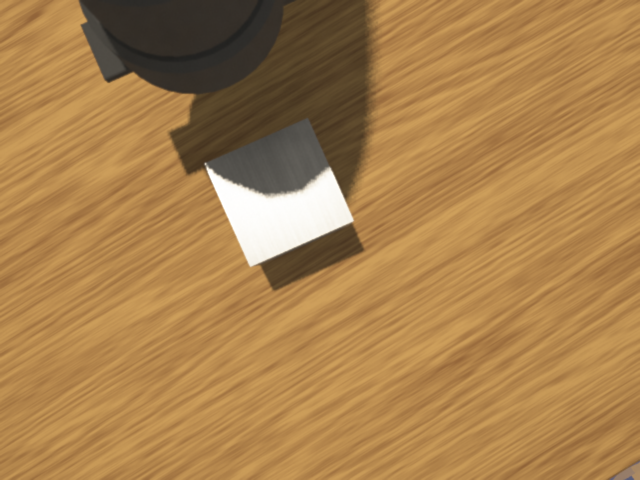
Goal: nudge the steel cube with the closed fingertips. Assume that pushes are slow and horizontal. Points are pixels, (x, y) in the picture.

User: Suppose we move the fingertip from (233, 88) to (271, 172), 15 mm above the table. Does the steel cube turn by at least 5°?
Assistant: No.
